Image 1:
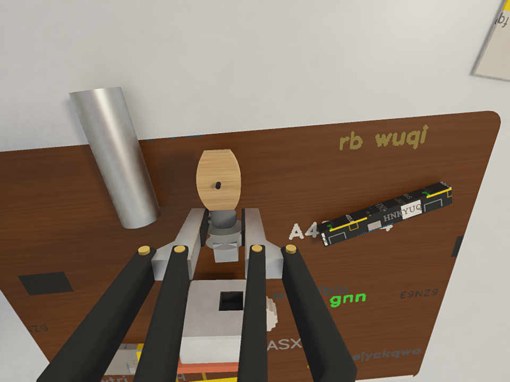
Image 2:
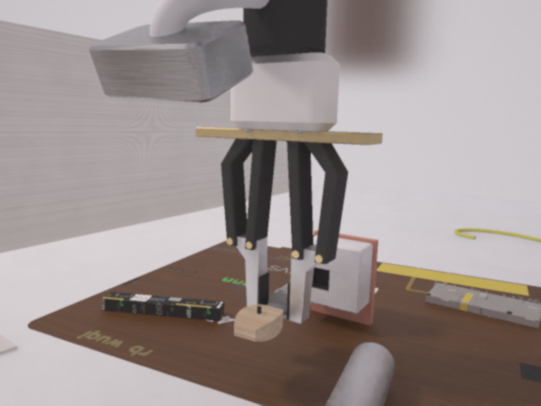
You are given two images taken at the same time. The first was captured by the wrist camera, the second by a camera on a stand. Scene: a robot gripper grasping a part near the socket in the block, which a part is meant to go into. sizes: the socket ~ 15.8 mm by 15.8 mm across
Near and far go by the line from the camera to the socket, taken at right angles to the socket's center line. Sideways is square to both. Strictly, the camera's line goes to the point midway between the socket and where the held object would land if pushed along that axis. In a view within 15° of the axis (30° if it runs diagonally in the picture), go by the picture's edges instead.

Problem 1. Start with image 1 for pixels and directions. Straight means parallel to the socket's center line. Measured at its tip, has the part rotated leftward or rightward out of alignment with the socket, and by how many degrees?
Rightward, 4°

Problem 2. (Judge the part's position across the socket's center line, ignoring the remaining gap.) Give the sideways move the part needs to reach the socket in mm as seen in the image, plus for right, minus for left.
+2.0 mm

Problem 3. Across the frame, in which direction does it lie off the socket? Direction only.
left
